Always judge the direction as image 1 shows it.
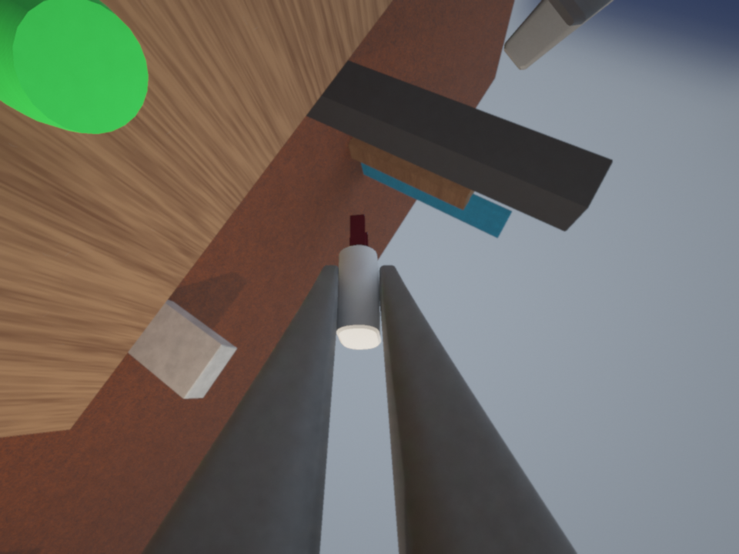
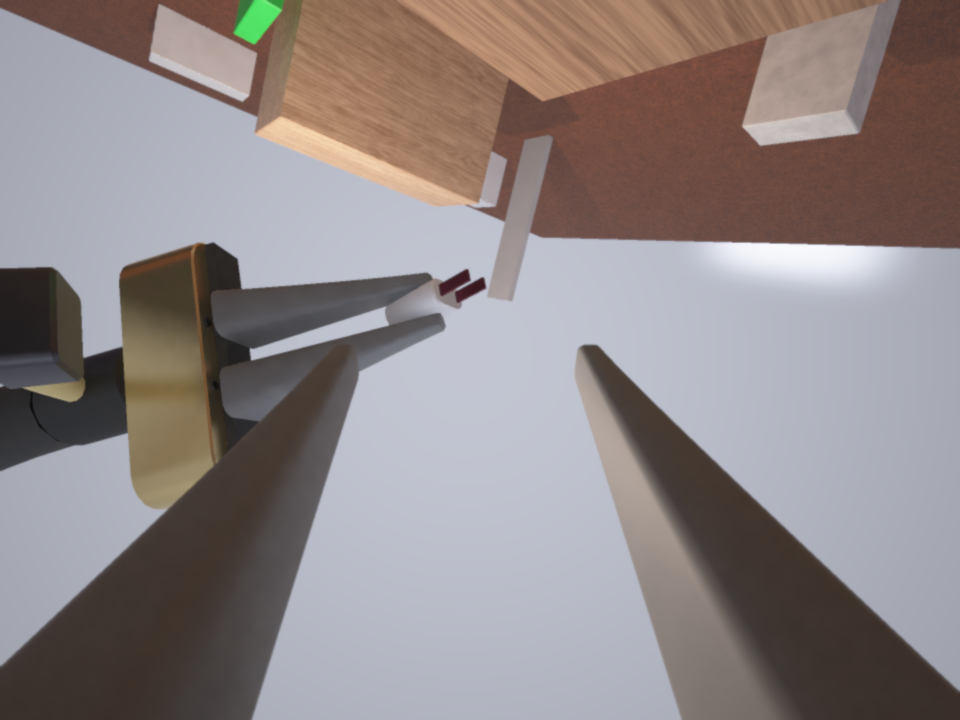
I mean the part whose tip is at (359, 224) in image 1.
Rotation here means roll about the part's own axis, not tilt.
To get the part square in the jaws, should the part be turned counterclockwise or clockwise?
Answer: clockwise
